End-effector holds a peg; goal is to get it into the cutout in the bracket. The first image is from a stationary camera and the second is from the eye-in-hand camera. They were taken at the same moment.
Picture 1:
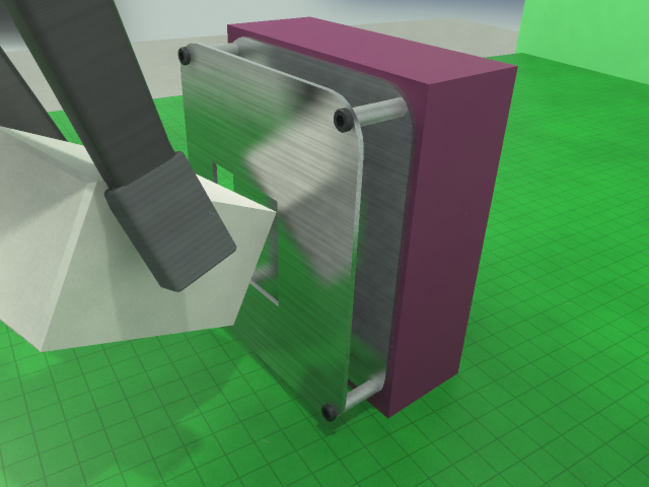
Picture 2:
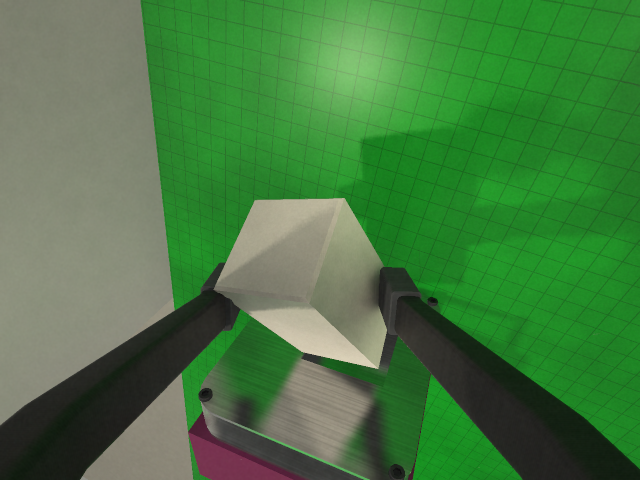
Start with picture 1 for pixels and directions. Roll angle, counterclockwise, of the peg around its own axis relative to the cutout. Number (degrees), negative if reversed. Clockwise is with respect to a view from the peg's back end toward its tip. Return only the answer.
-1.5
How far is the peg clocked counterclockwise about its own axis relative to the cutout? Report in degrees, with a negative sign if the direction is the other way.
-1.5
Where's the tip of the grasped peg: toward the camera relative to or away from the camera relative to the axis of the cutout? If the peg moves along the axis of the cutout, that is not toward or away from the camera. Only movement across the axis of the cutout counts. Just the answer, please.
Toward
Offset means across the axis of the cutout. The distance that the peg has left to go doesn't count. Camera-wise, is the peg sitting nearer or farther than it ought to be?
nearer
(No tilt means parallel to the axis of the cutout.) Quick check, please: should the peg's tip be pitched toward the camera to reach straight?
Yes
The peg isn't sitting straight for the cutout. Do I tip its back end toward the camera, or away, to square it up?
Away
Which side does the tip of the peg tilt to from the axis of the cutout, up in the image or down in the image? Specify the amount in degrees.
Down, 13.7 deg
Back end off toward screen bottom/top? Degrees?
Toward screen top, 13.7°
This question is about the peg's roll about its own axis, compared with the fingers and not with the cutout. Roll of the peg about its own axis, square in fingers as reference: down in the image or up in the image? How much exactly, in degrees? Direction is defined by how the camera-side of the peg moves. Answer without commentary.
Down, 17.9 deg
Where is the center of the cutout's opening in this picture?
(244, 232)
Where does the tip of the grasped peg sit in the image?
(211, 245)
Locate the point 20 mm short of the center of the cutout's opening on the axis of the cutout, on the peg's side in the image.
(193, 249)
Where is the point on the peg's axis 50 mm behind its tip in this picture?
(89, 237)
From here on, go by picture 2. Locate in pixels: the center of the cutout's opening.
(353, 341)
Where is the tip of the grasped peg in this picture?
(350, 320)
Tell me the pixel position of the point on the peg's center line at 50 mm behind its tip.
(304, 272)
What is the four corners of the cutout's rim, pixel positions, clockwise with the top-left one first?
(329, 305), (400, 326), (383, 387), (300, 358)
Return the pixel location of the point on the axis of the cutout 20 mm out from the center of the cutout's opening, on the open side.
(357, 312)
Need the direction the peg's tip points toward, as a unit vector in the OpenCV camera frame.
[0.41, 0.53, 0.74]
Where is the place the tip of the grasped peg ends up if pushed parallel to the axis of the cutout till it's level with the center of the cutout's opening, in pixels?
(347, 341)
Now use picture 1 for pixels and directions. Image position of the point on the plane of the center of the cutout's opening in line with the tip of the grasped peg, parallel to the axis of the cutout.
(248, 233)
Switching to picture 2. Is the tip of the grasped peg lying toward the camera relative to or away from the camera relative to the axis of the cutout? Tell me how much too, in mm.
Toward, 0.5 mm
